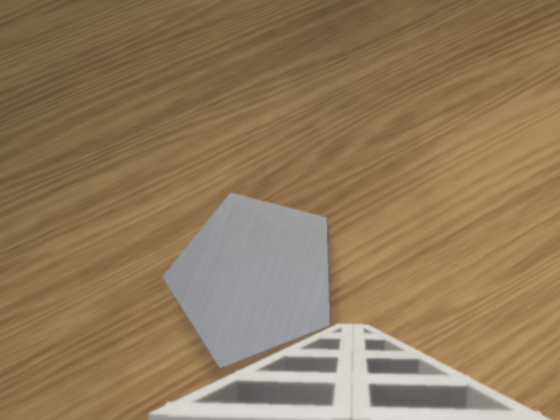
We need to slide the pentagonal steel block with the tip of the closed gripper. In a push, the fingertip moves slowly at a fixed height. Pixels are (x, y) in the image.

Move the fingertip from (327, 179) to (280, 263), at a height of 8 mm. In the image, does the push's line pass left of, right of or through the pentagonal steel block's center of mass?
Right of it

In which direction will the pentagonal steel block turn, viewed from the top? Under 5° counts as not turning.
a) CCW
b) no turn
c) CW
c
